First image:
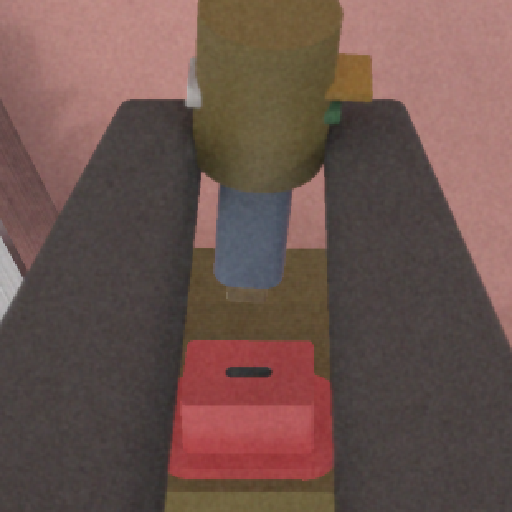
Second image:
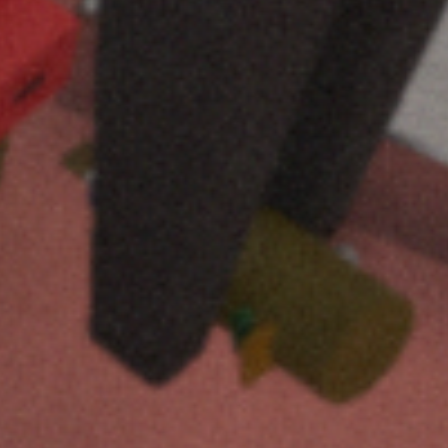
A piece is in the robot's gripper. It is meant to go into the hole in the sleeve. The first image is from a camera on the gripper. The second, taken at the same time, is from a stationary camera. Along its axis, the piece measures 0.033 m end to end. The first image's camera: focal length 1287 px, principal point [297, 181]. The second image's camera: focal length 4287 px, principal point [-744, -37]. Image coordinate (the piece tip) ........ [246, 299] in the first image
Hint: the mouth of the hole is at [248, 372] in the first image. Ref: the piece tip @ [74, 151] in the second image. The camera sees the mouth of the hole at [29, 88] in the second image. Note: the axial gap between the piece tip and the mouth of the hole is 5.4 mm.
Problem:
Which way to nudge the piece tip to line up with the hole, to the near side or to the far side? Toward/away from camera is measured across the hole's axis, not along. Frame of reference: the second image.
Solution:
Near side
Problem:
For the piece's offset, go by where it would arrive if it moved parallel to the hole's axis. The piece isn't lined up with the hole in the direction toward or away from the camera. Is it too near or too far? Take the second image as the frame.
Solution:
Too far
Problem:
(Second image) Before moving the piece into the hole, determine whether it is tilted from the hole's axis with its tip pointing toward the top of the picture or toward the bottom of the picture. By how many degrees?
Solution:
3° down
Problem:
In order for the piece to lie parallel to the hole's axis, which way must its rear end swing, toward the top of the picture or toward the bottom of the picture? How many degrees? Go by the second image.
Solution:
3° down
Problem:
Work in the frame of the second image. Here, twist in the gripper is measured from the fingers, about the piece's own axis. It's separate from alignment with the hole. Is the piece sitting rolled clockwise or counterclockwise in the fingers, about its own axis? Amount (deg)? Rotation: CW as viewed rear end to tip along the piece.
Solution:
1° clockwise
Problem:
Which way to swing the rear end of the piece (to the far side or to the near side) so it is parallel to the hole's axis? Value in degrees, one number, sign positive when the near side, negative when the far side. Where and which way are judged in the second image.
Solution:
-13
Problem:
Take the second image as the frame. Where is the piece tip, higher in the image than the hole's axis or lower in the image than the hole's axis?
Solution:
Lower
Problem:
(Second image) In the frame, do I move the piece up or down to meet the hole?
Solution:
up
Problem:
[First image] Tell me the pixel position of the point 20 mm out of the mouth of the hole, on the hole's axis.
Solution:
[243, 185]
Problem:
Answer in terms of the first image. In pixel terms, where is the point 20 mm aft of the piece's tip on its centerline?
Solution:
[259, 136]
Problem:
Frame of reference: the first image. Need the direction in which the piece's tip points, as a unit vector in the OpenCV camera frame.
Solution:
[-0.08, 0.72, 0.69]
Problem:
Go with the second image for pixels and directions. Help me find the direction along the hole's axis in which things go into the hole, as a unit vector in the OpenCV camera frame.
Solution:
[-0.68, -0.56, 0.47]
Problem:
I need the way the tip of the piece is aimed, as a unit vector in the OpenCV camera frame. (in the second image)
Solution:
[-0.60, -0.46, 0.66]
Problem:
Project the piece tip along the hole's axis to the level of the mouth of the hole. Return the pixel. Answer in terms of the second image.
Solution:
[25, 114]
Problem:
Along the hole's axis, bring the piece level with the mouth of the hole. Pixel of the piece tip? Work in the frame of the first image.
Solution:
[247, 345]
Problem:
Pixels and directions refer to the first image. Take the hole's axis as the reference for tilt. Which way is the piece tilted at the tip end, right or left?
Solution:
Left
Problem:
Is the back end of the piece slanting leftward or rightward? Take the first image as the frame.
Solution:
It slants rightward.
